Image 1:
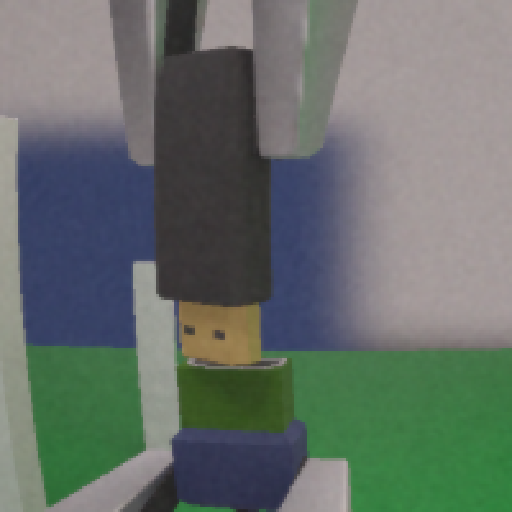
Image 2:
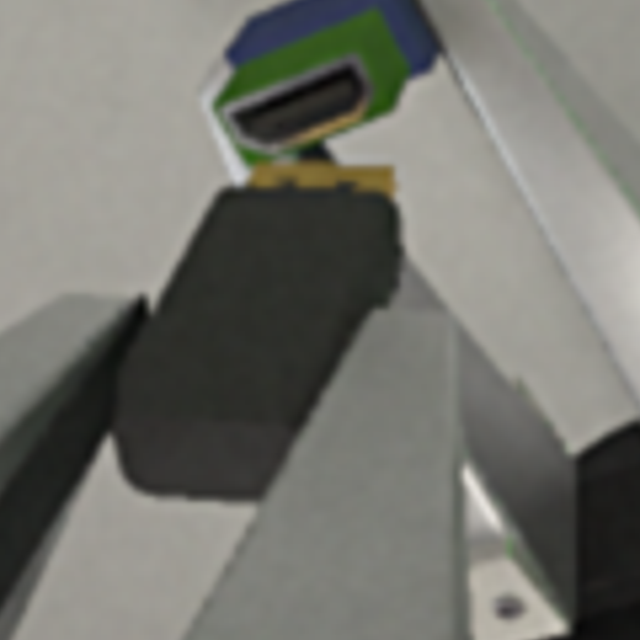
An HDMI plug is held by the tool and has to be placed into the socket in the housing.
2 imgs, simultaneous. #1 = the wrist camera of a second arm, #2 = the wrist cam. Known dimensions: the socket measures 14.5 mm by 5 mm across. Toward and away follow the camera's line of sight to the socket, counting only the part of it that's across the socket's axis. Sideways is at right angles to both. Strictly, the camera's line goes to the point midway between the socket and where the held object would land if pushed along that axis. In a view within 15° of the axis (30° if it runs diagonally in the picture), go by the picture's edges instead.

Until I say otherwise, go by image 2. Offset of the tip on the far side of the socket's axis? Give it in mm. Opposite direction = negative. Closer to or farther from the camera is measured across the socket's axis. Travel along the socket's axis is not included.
+4.8
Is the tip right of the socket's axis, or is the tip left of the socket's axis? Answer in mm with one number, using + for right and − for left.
+5.5
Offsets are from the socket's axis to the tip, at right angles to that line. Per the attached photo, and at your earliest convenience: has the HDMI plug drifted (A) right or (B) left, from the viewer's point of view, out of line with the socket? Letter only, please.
A
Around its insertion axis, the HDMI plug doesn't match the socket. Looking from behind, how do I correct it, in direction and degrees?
Counter-clockwise by 24°
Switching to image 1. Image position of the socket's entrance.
[234, 362]
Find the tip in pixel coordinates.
[216, 358]
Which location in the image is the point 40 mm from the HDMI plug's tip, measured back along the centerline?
[211, 85]
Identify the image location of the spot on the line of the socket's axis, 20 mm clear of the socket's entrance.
[228, 236]
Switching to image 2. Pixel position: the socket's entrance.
[301, 109]
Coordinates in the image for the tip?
[327, 182]
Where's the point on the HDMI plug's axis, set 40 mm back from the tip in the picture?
[226, 426]
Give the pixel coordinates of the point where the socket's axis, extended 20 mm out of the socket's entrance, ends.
[250, 205]
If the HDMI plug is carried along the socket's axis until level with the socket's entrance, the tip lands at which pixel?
[332, 171]
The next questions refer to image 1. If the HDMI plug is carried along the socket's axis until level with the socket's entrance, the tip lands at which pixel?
[217, 374]
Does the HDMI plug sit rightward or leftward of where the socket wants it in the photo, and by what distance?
Leftward, 2.8 mm
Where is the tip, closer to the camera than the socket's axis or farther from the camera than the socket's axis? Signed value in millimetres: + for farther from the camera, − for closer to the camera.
-6.7
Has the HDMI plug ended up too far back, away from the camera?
No
